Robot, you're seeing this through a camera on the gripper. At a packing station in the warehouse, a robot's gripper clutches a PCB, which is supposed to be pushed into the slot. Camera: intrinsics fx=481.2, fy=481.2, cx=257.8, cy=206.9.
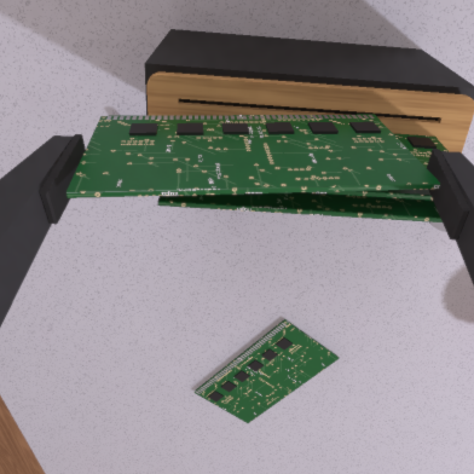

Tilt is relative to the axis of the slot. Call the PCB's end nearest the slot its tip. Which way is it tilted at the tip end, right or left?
left
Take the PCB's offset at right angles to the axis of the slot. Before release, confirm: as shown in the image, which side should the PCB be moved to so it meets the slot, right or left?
Right
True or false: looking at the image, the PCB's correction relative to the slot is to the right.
True
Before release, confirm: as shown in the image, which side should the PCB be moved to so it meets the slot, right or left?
Right
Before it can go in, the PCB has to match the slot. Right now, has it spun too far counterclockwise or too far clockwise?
counterclockwise
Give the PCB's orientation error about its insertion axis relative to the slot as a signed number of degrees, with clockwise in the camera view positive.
-2.4°
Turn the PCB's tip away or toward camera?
away
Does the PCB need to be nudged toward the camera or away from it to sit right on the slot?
Away from it
